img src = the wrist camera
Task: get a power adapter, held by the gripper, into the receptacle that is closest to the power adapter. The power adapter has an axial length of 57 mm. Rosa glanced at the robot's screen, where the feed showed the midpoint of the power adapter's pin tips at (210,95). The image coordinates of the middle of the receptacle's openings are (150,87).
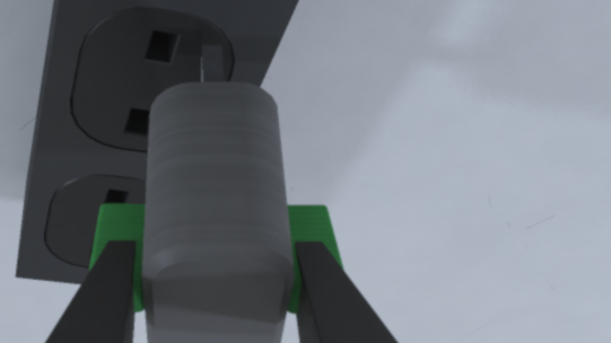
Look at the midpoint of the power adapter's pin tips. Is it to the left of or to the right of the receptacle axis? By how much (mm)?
Right, 13 mm

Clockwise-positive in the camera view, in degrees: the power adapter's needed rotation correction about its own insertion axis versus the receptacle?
15°

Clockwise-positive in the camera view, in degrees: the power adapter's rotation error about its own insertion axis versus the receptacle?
-15°

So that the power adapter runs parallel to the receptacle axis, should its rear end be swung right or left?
Right

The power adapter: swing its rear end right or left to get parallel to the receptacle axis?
Right
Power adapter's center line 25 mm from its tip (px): (212,184)
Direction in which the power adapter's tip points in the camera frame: [0.03, -0.78, 0.62]
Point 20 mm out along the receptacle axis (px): (151,154)
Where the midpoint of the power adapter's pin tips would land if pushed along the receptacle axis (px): (209,84)
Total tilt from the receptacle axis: 3°
